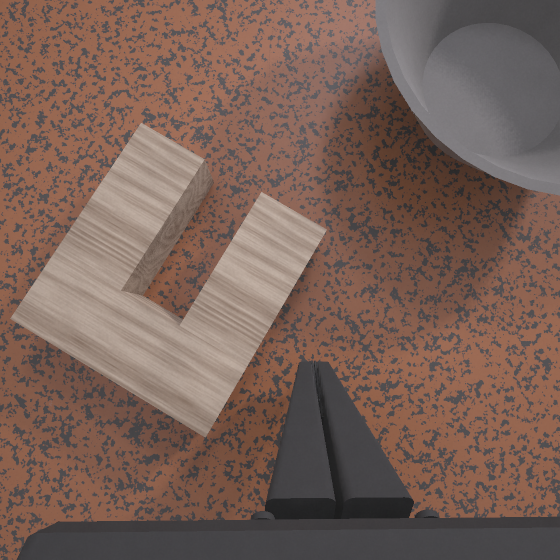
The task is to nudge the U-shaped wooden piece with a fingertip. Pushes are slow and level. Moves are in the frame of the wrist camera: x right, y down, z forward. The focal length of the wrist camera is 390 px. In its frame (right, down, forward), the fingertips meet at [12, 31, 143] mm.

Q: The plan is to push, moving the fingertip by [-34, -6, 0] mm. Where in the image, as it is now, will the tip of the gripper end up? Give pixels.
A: [221, 350]

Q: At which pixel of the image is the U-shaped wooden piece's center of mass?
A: [174, 285]

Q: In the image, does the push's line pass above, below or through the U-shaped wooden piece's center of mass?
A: Below it

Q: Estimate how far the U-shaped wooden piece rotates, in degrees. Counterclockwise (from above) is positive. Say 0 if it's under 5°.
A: -10

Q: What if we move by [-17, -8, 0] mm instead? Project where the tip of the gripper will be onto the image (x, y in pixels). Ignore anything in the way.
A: [266, 344]
